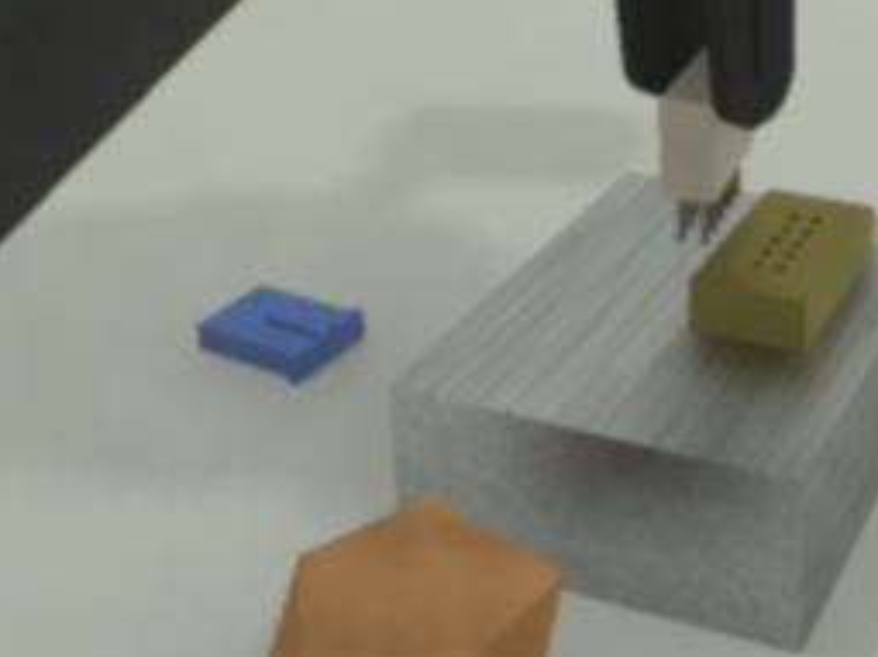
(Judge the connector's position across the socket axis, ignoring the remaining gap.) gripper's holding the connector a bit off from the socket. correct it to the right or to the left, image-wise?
to the right
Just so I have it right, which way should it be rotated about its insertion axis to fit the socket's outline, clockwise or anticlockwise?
Clockwise
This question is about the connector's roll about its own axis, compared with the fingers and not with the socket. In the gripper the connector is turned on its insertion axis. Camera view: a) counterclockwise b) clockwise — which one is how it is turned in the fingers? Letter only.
a
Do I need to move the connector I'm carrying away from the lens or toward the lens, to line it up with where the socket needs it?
I need to move it toward the lens.
